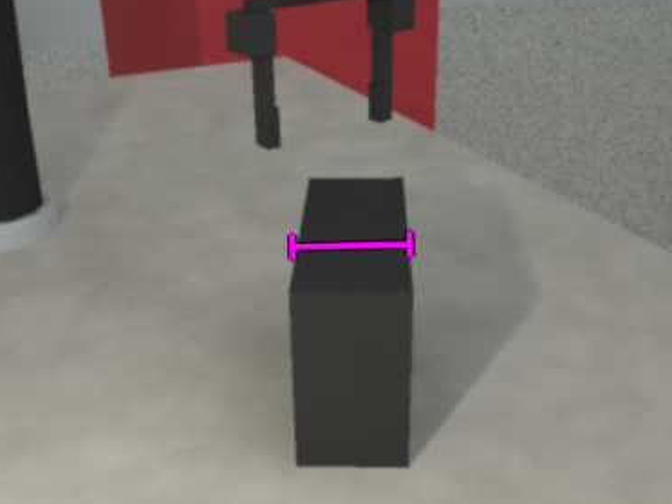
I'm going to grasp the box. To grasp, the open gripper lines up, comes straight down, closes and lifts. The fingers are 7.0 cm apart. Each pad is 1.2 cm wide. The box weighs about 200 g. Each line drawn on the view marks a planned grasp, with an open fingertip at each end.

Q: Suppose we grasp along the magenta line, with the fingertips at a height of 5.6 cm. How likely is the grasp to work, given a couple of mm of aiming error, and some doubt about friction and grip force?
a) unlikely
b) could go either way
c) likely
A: c
